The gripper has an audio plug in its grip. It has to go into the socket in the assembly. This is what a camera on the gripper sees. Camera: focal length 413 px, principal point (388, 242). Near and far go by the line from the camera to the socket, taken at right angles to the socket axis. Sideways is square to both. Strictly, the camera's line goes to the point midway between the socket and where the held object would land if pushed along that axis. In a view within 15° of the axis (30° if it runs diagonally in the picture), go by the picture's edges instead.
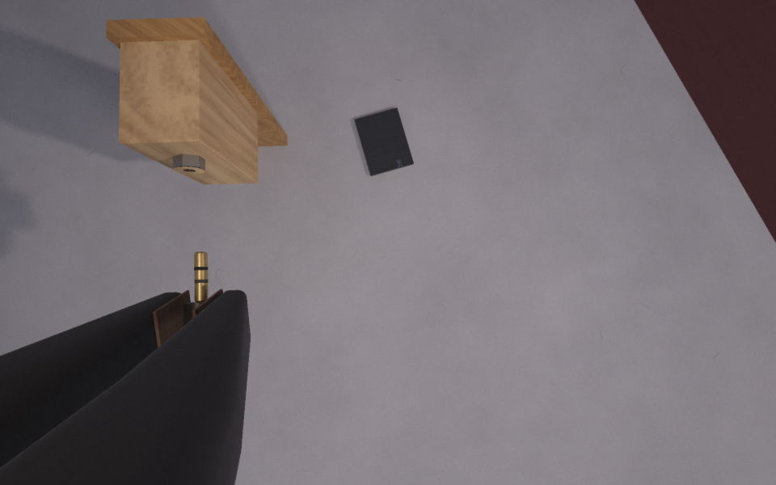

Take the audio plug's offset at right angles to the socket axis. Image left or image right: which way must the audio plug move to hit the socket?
Image left

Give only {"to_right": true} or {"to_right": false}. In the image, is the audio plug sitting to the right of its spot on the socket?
{"to_right": true}

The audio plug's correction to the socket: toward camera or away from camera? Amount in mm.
Away from camera, 21.3 mm.

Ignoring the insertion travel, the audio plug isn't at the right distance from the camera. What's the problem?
It's too close to the camera.

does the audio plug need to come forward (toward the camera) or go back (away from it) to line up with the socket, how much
back, 21.3 mm
